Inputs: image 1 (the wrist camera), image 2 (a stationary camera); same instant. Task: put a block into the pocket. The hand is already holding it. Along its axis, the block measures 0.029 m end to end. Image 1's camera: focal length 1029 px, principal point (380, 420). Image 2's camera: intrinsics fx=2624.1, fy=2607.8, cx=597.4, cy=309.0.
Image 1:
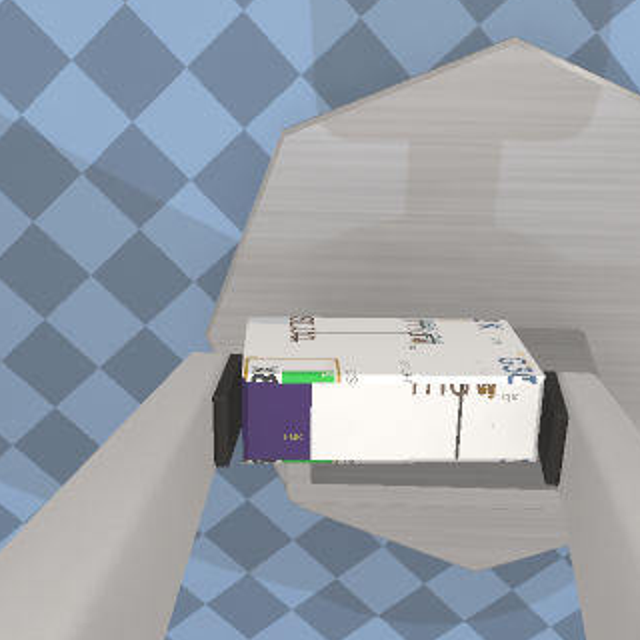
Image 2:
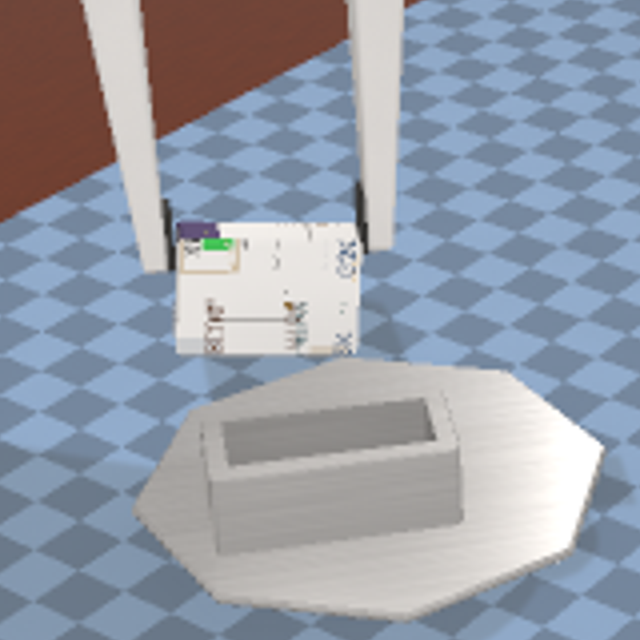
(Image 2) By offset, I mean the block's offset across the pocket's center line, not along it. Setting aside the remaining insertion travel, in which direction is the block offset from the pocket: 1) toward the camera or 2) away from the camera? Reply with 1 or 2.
2

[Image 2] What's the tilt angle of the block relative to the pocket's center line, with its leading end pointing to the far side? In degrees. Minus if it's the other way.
-7.8

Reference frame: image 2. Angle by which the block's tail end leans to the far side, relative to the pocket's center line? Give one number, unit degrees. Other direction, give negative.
7.8

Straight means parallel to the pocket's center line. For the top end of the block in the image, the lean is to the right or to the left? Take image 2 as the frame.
right

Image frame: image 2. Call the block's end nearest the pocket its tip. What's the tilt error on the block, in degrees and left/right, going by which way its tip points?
6.3° left

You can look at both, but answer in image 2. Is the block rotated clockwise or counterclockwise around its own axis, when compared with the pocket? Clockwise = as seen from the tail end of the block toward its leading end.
clockwise

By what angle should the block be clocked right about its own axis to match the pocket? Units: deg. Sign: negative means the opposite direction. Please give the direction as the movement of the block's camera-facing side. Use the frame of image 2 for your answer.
1.7
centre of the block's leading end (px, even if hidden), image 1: (376, 355)
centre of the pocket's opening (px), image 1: (438, 443)
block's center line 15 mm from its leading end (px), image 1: (385, 387)
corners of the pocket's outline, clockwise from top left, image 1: (308, 394), (574, 401), (563, 490), (310, 483)
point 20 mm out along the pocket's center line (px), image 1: (440, 505)
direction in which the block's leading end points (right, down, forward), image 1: [-0.09, -0.38, 0.92]
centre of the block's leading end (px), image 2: (265, 345)
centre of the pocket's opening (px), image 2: (328, 431)
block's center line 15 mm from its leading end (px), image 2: (267, 285)
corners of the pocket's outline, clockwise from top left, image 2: (220, 422), (424, 397), (437, 440), (227, 466)
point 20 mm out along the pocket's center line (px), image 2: (322, 356)
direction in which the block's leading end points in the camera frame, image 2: [-0.08, 0.93, 0.37]
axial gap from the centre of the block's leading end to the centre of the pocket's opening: 11.1 mm
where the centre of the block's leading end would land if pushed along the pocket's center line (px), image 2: (268, 385)
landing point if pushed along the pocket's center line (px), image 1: (378, 326)

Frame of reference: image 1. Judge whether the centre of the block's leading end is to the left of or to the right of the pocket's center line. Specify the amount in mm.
left, 10.9 mm

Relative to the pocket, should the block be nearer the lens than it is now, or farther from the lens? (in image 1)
Farther

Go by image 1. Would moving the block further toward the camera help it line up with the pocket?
No
